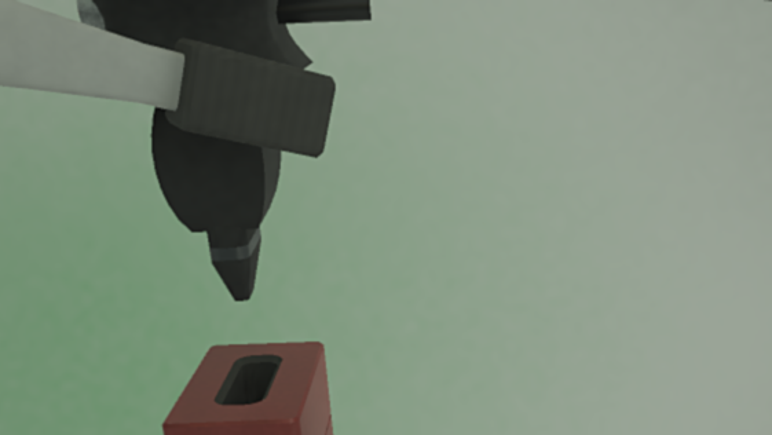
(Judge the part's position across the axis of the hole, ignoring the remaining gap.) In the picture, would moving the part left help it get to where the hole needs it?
Yes

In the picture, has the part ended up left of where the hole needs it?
No

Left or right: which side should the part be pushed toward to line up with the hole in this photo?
left

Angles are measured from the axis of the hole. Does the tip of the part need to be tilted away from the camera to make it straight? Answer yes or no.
yes

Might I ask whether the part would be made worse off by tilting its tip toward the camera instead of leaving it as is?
Yes

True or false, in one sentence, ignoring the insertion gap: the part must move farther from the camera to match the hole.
False, it must not move farther from the camera.

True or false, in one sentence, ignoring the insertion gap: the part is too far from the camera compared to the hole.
True, it is too far from the camera.

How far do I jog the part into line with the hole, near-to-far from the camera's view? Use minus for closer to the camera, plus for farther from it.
-3.0 mm
